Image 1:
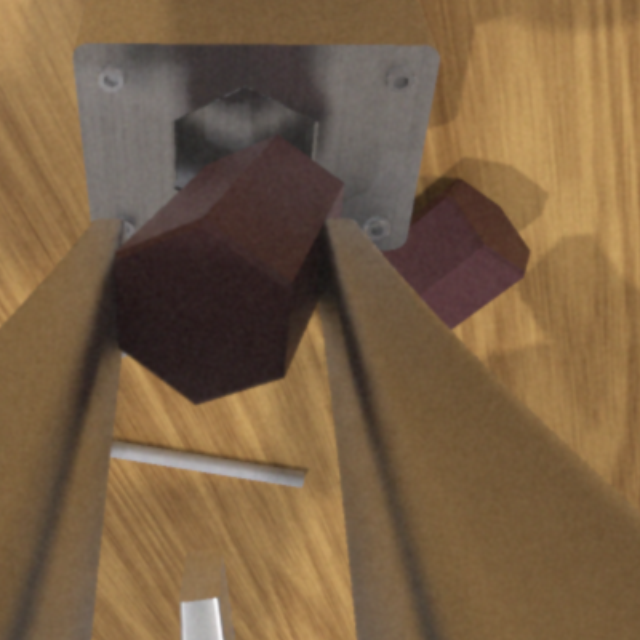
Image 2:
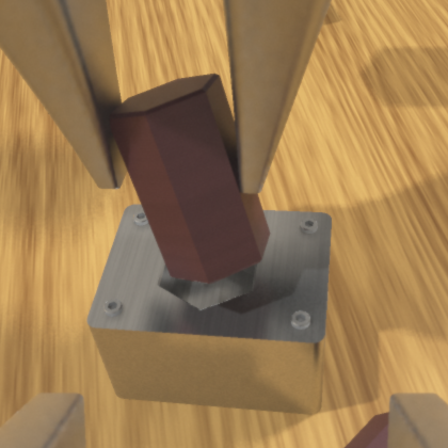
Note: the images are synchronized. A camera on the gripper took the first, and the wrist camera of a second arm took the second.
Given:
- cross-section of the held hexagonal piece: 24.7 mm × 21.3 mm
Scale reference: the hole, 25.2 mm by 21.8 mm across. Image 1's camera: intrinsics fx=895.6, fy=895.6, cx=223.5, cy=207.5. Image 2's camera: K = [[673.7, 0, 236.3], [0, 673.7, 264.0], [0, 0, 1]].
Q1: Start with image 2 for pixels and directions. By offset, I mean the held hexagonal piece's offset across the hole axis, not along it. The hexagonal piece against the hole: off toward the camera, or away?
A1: toward the camera

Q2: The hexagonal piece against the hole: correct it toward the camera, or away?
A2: away

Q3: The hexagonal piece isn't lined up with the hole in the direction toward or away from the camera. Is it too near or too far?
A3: Too near

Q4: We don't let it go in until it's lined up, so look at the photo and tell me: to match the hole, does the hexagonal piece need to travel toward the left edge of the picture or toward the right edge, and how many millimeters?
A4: Toward the left edge, 3.3 mm

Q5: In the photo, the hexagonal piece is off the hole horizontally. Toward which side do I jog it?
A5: The left side

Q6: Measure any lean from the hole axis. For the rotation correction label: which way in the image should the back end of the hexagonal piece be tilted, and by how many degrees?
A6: Right, 11°

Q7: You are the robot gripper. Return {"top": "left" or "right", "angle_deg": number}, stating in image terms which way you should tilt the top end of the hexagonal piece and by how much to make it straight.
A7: {"top": "right", "angle_deg": 11}

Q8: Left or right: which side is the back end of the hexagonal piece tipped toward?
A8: Left

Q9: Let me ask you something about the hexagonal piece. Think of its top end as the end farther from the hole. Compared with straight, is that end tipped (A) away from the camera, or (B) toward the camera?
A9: A

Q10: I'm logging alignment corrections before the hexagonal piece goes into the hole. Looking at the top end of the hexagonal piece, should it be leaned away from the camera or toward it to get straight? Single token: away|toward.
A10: toward
